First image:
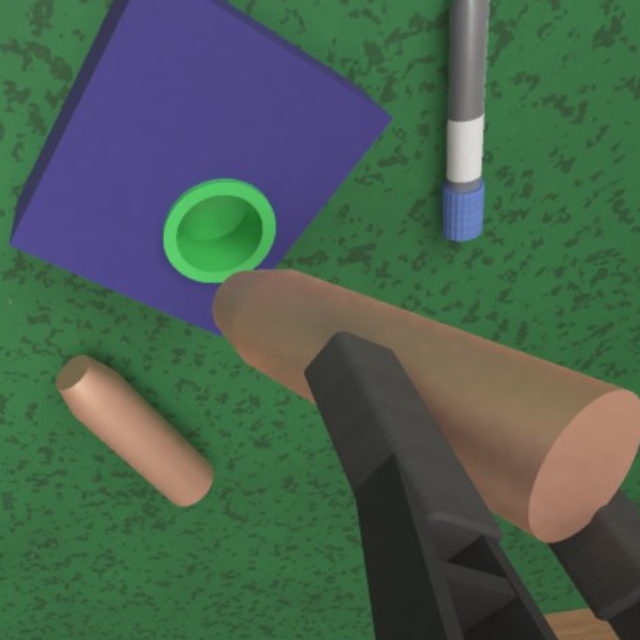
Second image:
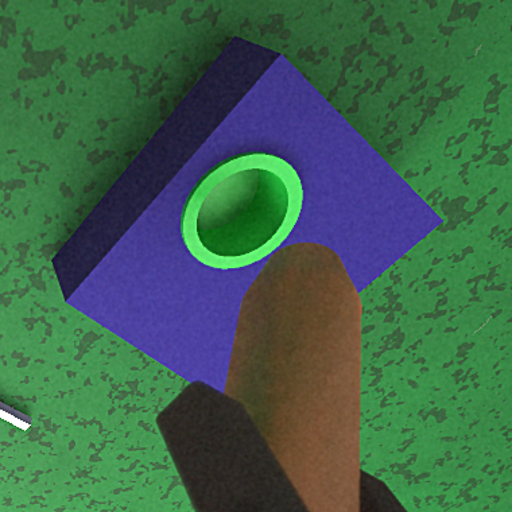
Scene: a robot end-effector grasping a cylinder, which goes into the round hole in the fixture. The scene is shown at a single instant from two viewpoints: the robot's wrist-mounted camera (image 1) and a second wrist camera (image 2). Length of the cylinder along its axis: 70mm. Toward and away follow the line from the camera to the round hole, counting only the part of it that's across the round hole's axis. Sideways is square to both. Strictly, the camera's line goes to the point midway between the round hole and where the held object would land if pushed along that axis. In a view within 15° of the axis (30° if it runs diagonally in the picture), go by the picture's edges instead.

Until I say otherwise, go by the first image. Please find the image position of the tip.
(240, 302)
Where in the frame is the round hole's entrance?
(219, 235)
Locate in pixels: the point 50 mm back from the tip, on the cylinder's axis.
(444, 400)
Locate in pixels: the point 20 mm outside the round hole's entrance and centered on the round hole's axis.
(234, 279)
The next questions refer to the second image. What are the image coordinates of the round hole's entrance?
(242, 214)
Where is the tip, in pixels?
(302, 272)
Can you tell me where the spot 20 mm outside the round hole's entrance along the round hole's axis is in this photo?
(278, 250)
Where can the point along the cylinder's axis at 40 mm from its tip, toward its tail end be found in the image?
(286, 421)
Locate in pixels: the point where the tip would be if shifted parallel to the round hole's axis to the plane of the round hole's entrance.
(243, 216)
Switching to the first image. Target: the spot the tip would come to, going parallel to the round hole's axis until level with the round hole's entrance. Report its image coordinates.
(217, 234)
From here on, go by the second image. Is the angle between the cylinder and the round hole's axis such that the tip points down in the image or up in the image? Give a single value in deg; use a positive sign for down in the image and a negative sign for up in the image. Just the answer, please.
-25
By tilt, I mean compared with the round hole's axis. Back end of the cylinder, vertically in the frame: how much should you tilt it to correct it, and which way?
25°, up
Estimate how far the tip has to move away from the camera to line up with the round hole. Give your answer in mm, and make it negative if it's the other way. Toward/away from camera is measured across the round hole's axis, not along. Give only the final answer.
-0.6
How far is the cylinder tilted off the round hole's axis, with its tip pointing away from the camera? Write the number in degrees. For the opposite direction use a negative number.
12
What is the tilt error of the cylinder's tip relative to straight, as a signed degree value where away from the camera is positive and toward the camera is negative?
+12°
